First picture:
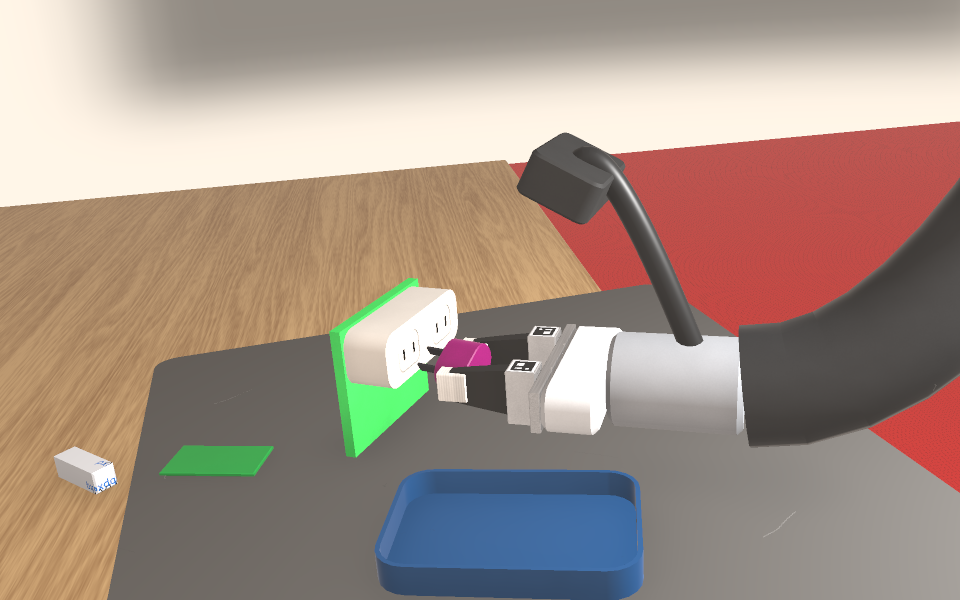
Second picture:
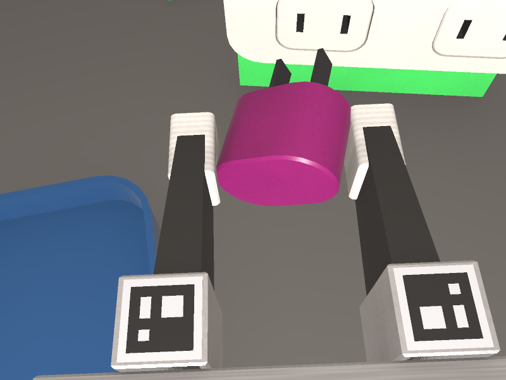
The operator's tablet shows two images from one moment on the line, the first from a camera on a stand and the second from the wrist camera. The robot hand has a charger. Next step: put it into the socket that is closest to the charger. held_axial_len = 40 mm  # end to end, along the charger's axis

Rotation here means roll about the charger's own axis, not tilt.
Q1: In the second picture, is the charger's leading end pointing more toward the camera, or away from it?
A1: away

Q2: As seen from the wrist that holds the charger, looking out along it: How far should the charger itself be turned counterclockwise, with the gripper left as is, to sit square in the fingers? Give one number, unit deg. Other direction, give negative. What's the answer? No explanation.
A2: -30

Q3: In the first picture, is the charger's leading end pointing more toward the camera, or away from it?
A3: away
